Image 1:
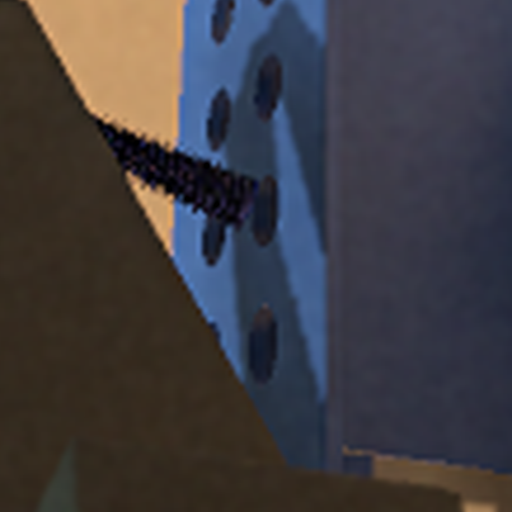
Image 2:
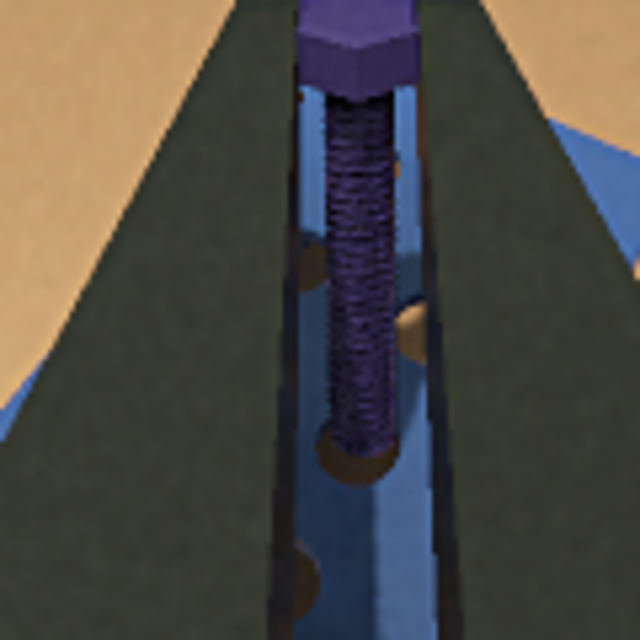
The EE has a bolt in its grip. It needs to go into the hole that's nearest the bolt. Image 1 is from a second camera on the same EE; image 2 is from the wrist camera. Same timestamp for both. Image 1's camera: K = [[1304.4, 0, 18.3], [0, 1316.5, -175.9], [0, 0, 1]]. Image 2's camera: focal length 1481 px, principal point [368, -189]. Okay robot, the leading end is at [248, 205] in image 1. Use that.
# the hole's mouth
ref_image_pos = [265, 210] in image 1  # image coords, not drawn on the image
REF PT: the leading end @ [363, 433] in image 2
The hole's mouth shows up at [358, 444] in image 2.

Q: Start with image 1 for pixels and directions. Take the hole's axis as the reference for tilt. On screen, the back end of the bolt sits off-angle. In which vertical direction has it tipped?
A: Up

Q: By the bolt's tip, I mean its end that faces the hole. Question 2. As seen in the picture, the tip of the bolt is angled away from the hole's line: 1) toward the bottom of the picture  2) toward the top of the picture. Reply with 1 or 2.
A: 1

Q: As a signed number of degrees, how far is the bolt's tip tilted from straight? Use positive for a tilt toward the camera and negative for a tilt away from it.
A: +14°

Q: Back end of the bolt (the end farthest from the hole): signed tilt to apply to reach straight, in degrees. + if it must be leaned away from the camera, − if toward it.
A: -14°
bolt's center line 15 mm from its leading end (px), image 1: [115, 147]
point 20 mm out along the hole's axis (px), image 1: [84, 179]
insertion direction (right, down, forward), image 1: [0.96, 0.21, 0.16]
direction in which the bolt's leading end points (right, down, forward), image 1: [0.92, 0.37, -0.13]
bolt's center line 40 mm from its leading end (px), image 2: [357, 12]
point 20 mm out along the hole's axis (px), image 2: [355, 311]
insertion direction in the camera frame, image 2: [0.00, 0.79, 0.62]
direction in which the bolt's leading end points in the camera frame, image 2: [0.01, 0.95, 0.32]
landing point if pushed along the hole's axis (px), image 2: [364, 447]
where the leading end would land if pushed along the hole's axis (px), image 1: [267, 209]

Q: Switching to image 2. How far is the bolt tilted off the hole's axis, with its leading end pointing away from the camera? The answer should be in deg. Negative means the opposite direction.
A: -20

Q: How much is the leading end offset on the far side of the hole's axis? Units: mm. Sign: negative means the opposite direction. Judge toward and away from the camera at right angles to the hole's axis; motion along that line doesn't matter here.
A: 0
